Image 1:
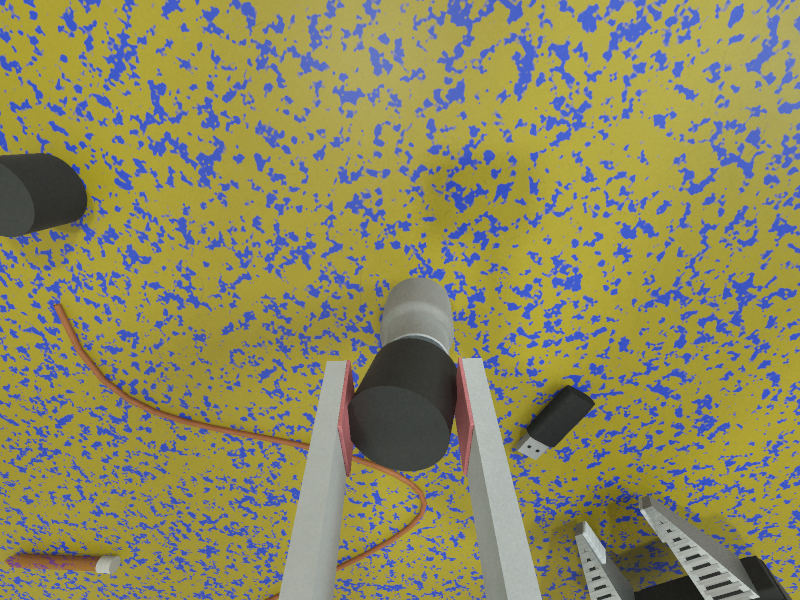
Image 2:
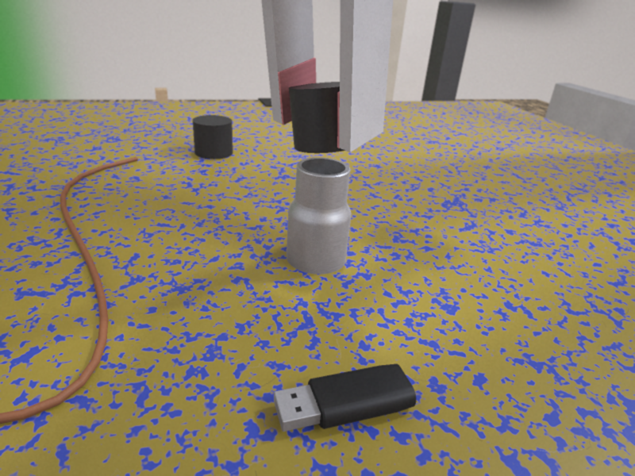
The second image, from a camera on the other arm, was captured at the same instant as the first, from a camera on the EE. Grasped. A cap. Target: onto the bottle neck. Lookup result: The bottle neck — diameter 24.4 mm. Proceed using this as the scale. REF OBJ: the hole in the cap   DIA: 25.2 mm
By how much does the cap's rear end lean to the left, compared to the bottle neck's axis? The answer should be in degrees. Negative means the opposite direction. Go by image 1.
10
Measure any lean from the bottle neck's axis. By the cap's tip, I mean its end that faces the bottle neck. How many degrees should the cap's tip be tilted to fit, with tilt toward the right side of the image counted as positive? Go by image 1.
-10°
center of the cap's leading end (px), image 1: (414, 376)
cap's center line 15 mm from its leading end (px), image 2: (324, 111)
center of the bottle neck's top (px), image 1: (415, 364)
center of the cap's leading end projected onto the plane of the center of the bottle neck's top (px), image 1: (415, 361)
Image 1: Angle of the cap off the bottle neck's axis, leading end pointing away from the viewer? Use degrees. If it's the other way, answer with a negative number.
-1
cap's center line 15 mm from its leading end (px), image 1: (404, 405)
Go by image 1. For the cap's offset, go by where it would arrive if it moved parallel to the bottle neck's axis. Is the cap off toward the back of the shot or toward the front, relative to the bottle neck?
Toward the front
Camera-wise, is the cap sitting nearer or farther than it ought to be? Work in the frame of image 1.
nearer
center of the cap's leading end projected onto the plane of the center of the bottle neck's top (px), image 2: (325, 165)
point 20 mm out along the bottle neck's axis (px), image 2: (327, 122)
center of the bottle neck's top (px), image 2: (323, 166)
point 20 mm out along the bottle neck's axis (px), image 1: (413, 400)
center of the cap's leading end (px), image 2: (327, 145)
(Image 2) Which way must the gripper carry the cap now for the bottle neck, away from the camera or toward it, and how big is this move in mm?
Toward the camera, 0.9 mm.
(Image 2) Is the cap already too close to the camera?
No
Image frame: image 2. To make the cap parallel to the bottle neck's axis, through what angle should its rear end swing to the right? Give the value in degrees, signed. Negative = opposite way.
8
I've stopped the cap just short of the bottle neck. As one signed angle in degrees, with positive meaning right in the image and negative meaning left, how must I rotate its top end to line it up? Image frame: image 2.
8°
